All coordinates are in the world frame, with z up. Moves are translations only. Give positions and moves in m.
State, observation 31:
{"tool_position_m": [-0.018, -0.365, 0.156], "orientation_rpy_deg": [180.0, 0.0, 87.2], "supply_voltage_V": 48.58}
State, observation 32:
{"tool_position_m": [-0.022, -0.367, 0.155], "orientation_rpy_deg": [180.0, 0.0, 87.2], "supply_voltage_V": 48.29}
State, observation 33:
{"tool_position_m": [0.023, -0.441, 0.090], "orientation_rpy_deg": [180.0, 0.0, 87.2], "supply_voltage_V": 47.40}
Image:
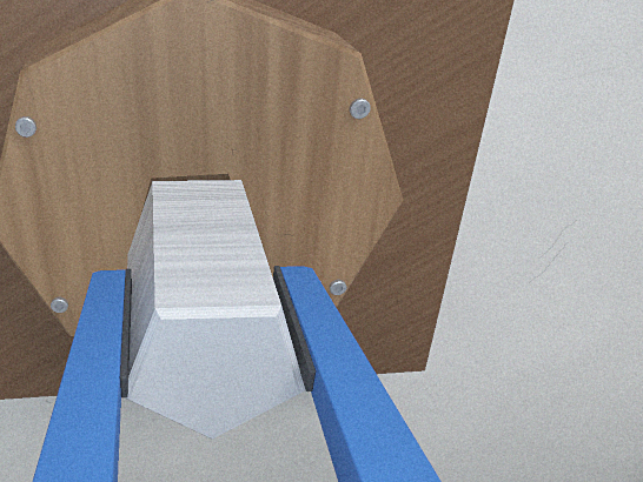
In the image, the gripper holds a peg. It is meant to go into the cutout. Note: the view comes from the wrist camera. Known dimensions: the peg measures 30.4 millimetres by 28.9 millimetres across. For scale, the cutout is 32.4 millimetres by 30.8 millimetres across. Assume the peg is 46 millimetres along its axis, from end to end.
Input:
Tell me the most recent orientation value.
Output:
[180.0, 0.0, 87.2]
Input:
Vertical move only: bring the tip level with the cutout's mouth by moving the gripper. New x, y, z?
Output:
[0.023, -0.441, 0.065]
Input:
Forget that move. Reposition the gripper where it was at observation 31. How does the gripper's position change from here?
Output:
[-0.041, 0.076, 0.066]
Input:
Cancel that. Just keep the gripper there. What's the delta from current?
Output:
[0.000, 0.000, 0.000]
